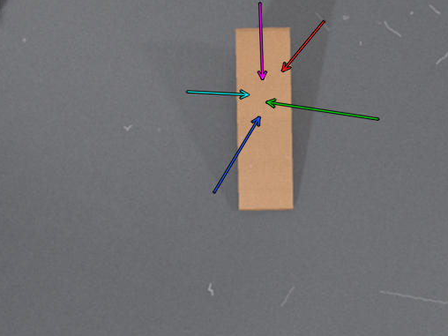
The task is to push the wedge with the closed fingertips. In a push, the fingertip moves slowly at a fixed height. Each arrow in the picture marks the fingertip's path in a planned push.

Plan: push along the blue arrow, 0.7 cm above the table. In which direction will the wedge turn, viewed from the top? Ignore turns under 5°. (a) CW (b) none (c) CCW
c
